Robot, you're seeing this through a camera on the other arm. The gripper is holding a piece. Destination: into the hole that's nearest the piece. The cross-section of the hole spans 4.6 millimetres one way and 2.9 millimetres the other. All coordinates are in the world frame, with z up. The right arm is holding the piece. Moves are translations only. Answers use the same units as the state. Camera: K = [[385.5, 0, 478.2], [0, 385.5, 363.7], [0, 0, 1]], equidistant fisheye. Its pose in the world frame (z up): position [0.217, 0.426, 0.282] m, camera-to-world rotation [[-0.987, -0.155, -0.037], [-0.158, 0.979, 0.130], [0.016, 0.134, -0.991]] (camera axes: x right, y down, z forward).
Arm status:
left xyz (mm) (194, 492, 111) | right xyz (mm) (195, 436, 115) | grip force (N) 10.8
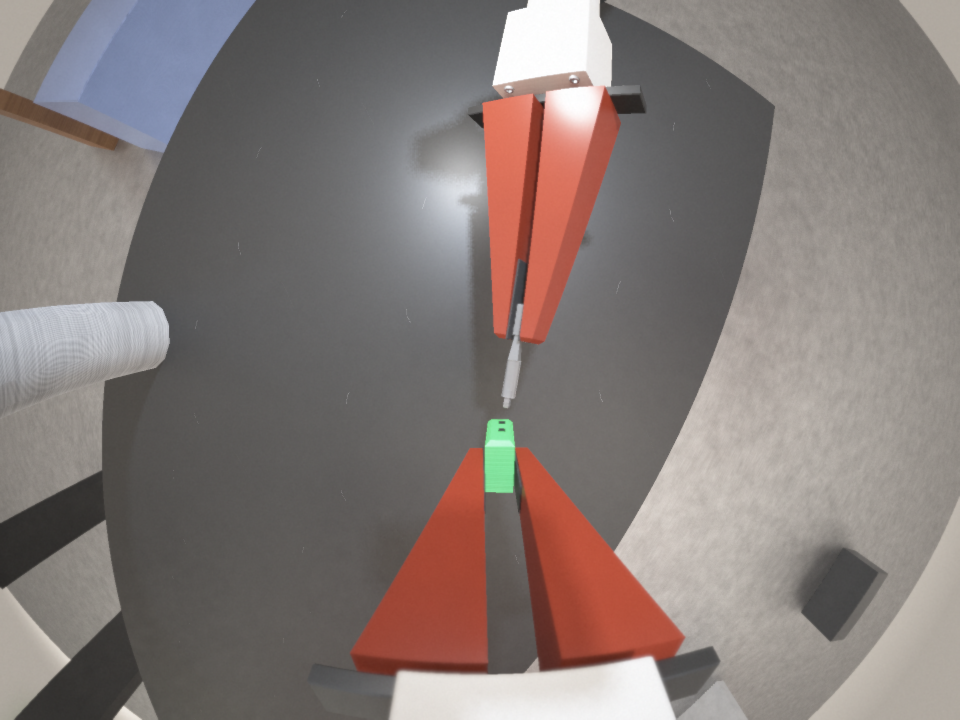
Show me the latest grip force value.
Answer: 10.8 N
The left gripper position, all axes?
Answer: (194, 492, 111)
